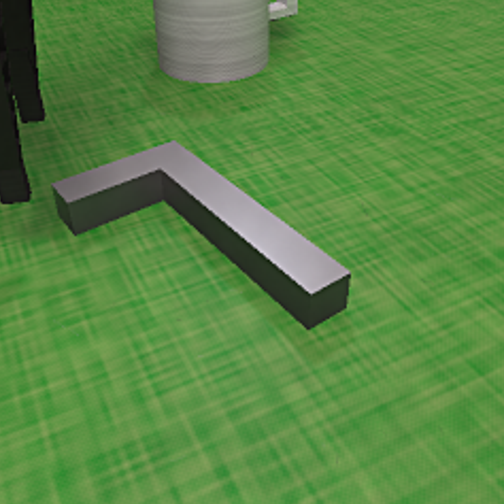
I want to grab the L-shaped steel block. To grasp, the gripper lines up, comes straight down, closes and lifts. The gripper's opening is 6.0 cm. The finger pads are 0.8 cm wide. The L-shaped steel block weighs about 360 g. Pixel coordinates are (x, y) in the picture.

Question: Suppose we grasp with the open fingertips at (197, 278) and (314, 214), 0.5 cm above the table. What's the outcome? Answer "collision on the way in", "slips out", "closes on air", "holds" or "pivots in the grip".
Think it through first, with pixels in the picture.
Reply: Way in: clear.
The fingers overlap it by 1.1 cm from their tips.
Width at the pads: 1.7 cm
Once gripped, the pads press on it head-on.
Weight: about 360 g
Center of mass: (195, 212), 3.0 cm horizontally from the middle of where it's gripped
The pads can hold that.
Answer: holds
